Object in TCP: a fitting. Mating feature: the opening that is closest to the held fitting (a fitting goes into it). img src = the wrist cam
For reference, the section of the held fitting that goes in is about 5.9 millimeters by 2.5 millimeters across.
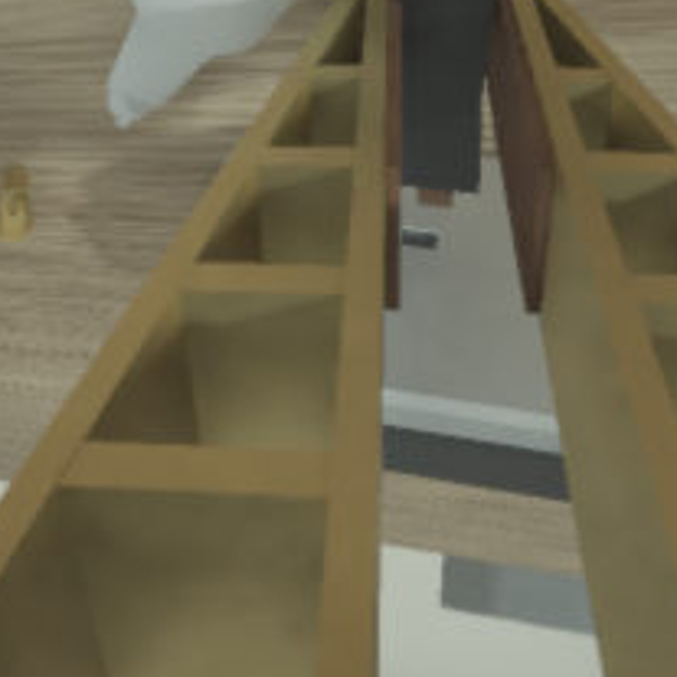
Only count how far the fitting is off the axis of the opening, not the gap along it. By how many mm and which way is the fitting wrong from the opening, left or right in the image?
2.0 mm right

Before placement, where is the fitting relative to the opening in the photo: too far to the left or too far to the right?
It's too far to the right.

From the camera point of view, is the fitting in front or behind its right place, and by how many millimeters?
Behind, 3.6 mm

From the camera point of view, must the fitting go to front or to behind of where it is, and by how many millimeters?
To front, 3.6 mm
